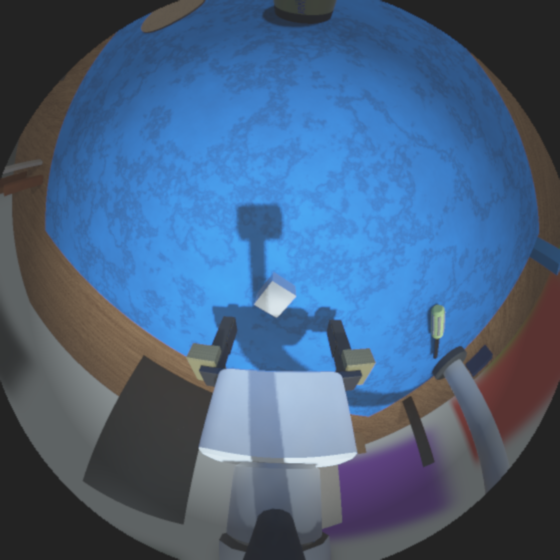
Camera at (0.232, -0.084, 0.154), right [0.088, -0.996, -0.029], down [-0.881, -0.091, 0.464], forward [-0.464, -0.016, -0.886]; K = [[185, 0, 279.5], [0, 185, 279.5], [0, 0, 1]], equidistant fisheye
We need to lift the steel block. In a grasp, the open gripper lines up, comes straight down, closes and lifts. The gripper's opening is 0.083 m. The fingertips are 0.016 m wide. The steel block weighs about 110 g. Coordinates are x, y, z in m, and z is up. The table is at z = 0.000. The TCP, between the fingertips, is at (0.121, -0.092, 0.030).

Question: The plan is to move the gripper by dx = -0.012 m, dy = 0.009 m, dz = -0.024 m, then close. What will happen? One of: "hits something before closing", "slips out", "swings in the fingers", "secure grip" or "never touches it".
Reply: never touches it

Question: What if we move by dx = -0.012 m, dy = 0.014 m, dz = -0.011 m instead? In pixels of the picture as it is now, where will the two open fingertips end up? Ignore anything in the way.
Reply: (226, 323) and (309, 327)

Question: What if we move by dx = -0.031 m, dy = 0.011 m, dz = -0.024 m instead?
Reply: (232, 329) and (307, 332)

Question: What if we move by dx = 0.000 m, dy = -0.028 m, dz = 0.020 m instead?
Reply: (264, 343) and (361, 342)

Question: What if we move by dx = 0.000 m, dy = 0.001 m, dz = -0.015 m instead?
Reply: (239, 313) and (324, 316)
